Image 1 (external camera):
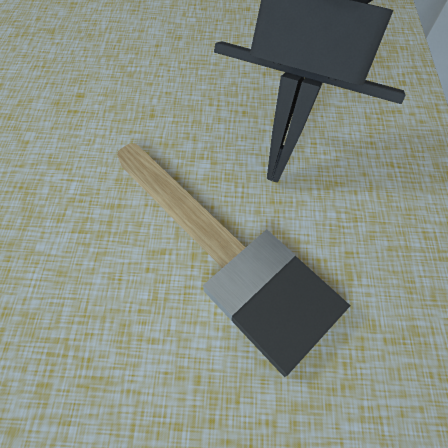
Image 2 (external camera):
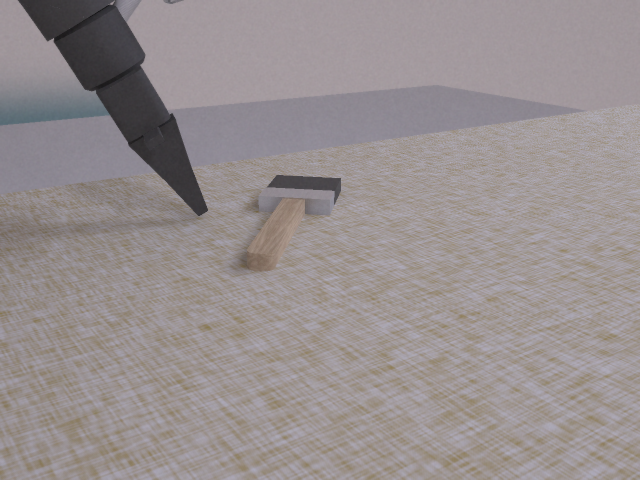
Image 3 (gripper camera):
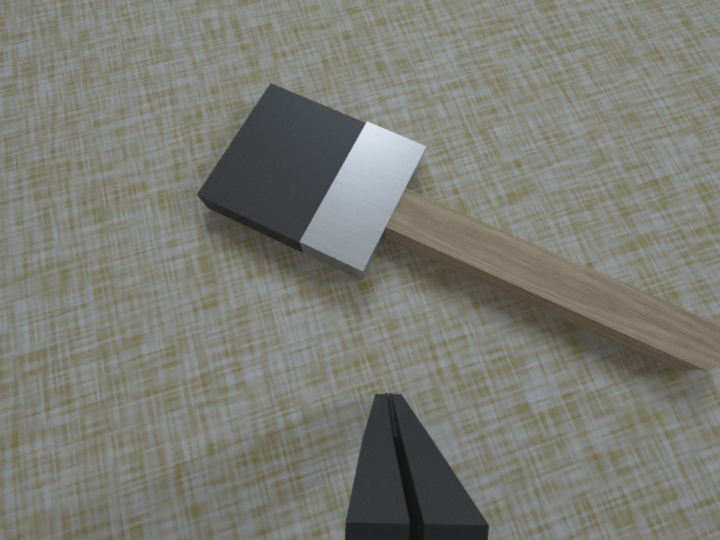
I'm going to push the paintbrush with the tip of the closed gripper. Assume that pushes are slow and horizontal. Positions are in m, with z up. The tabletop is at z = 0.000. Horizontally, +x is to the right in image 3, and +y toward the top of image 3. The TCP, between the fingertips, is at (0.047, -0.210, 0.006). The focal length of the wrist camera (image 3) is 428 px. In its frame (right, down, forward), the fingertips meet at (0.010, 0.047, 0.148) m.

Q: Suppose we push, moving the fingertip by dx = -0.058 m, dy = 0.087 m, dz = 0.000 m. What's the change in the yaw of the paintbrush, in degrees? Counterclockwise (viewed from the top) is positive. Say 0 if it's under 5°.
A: -10

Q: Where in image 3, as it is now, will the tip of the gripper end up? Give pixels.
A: (239, 178)

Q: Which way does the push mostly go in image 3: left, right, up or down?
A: up

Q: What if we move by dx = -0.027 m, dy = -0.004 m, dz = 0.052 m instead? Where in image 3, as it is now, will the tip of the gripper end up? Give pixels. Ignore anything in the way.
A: (285, 425)

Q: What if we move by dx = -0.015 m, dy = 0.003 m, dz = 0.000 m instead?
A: (344, 395)

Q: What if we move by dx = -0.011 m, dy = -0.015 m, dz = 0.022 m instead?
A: (354, 461)
